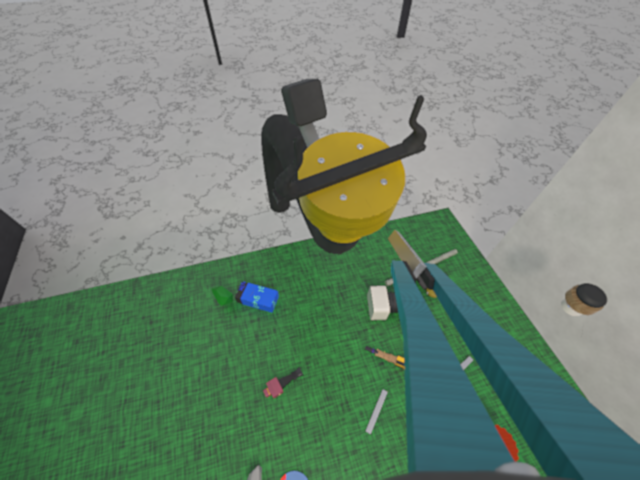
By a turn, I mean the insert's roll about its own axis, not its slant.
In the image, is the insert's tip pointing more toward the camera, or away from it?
Away
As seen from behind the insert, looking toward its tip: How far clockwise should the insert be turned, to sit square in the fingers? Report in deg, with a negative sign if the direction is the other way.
-31
